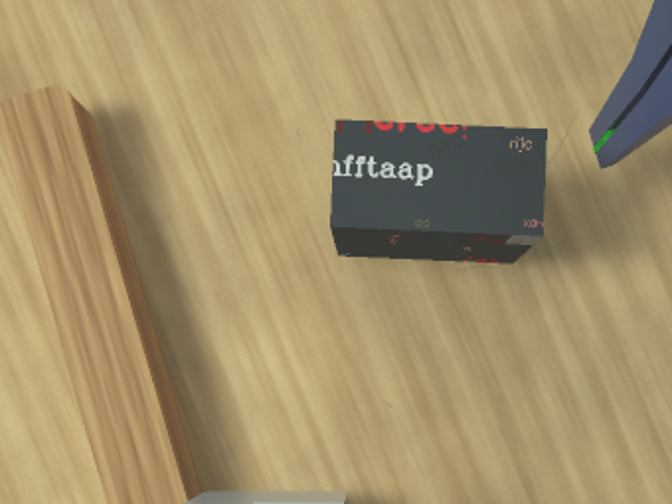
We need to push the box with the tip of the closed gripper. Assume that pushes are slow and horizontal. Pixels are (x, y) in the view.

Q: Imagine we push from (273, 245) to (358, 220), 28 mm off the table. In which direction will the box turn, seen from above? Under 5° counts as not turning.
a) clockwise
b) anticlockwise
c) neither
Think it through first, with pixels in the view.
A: In the view, it goes mostly right.
The center of mass is at (432, 198).
The push's line passes through the center of mass.
Pushing right, through the center of mass, slides it with almost no turn.
Answer: c
